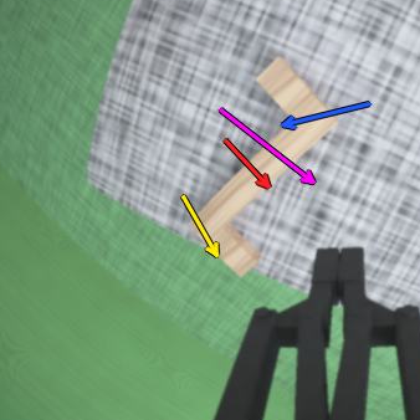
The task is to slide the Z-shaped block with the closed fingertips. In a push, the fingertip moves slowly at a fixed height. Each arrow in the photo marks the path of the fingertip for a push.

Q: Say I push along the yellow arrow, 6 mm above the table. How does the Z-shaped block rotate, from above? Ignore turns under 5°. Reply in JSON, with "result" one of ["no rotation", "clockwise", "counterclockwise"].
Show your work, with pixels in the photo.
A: The push goes from (183, 196) to (216, 254).
In the photo, it goes mostly down.
The center of mass is at (257, 175).
The push's line passes left of the center of mass.
Pushing down, left of the center of mass, turns it counterclockwise.
Answer: {"result": "counterclockwise"}
